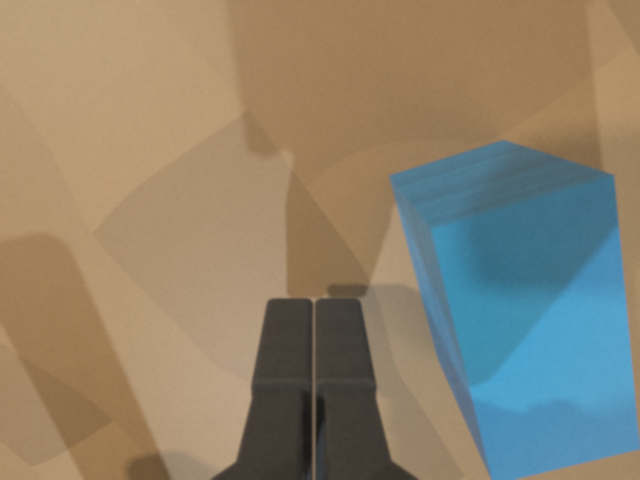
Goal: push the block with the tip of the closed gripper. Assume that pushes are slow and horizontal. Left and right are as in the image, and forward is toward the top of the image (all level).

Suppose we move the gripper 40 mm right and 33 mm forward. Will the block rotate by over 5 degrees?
Yes

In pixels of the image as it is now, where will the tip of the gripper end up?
(504, 211)

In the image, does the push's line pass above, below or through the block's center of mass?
Above it
